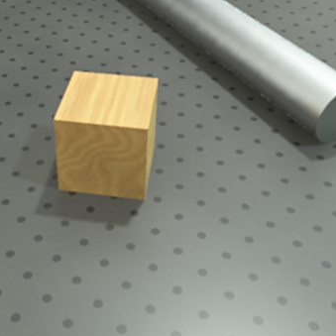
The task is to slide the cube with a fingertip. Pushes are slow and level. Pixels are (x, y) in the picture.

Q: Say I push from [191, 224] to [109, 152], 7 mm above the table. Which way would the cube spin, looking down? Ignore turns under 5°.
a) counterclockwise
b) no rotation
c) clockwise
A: b
